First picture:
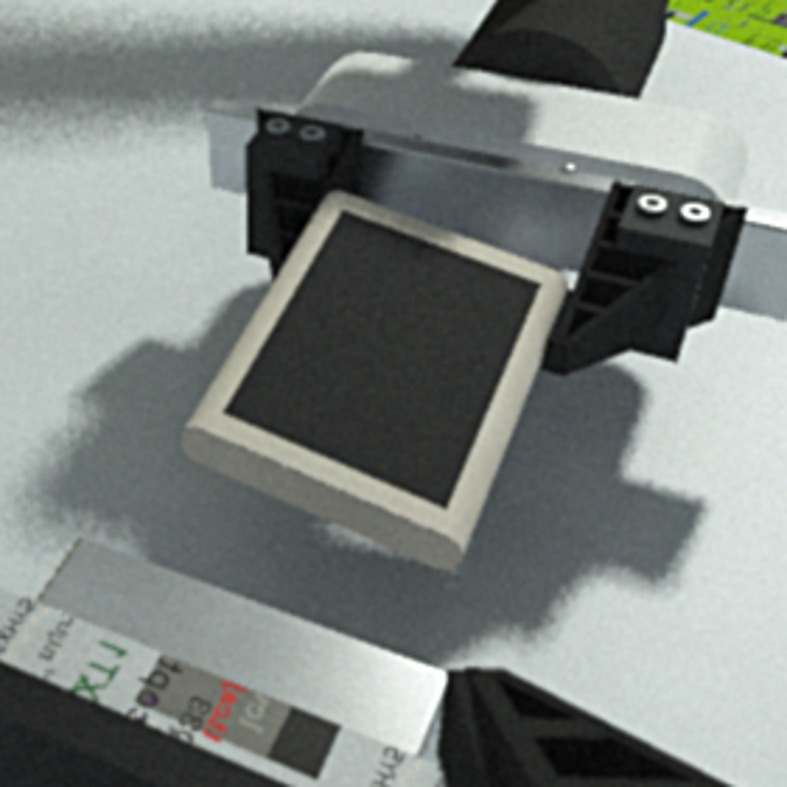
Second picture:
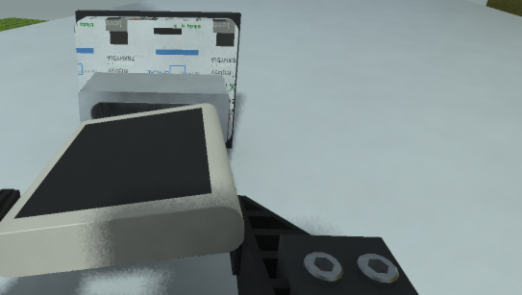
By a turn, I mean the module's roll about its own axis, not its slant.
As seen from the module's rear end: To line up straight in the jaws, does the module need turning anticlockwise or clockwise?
clockwise

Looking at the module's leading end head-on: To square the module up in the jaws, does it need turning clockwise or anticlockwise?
anticlockwise

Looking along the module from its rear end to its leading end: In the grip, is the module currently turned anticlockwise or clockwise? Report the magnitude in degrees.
10.0° anticlockwise

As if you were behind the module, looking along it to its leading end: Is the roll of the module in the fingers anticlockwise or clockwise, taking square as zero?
anticlockwise
